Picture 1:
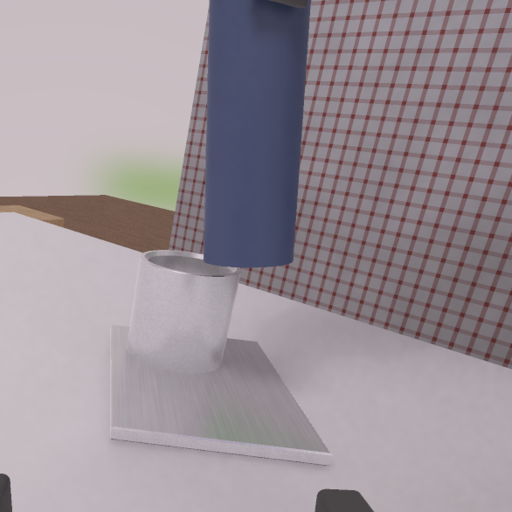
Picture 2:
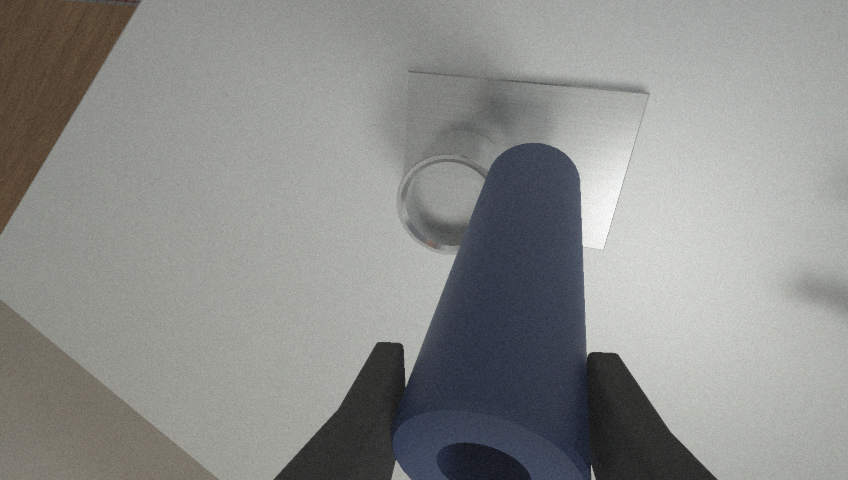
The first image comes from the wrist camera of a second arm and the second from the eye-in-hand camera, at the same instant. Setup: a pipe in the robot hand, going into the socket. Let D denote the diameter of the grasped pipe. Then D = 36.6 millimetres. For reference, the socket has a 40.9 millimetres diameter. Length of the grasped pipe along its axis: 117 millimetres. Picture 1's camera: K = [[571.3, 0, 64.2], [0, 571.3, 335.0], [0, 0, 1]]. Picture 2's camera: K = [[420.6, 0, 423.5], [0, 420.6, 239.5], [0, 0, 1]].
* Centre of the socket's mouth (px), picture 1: (190, 261)
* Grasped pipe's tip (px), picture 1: (247, 260)
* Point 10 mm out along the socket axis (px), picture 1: (193, 241)
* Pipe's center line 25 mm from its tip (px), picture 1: (250, 200)
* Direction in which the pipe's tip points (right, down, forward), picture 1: [0.04, 0.96, 0.28]
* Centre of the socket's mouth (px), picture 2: (448, 207)
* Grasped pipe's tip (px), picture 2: (531, 186)
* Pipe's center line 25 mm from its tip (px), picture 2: (526, 217)
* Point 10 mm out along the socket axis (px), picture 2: (445, 215)
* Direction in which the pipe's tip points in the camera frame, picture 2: [0.28, -0.54, 0.79]
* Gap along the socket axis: 10.9 mm
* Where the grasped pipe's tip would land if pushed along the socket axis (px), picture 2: (531, 178)
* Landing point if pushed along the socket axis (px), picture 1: (242, 284)

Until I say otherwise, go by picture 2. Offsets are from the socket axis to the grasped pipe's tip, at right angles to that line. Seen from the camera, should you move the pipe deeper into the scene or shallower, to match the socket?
Deeper

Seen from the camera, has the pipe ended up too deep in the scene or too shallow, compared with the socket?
Too shallow

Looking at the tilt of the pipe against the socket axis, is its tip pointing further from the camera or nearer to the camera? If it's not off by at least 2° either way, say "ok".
Nearer

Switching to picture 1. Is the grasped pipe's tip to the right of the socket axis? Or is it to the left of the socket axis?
Right

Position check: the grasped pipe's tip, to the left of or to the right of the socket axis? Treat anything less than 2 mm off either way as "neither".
Right

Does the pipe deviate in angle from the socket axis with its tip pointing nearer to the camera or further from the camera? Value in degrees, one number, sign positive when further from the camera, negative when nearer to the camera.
-3

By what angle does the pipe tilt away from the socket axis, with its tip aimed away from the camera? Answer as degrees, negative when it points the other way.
-3
